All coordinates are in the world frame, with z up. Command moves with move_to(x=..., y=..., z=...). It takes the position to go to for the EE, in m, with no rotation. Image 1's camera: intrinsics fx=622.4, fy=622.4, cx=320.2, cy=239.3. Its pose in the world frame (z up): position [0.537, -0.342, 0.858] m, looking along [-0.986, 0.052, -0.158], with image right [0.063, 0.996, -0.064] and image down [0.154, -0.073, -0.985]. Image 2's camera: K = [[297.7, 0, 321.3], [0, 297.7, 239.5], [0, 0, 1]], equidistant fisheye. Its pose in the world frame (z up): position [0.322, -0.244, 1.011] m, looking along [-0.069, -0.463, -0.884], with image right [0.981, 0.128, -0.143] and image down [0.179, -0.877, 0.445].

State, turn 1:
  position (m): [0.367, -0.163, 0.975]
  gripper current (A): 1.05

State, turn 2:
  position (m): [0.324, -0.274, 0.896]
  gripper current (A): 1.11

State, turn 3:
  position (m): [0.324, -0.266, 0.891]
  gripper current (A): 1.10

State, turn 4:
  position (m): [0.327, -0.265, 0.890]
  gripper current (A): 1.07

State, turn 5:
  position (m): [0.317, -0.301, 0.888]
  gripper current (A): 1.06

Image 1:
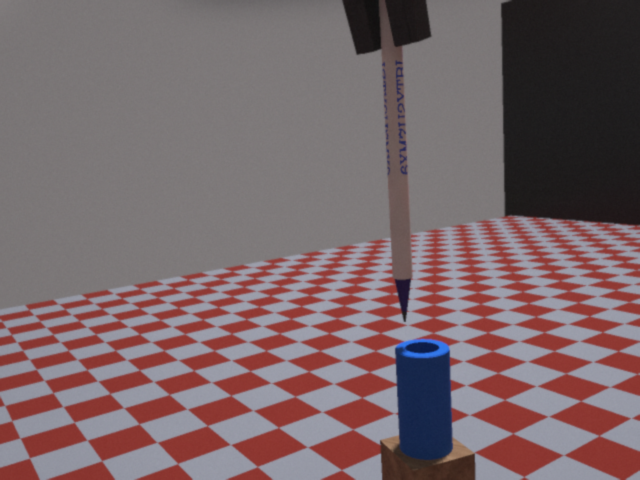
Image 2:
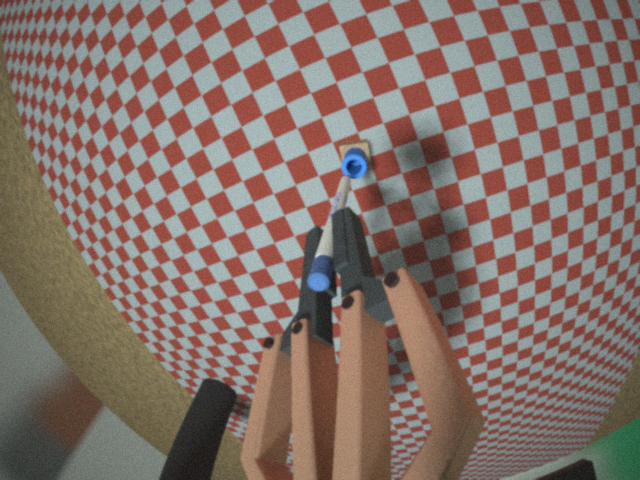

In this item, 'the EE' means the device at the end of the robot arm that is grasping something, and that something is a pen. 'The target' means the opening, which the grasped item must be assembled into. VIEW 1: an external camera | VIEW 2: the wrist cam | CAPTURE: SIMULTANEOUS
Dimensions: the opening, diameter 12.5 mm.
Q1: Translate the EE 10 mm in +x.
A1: move_to(x=0.327, y=-0.301, z=0.888)
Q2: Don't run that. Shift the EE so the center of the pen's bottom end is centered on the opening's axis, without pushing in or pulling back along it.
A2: move_to(x=0.321, y=-0.296, z=0.888)
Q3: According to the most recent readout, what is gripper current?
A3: 1.06 A
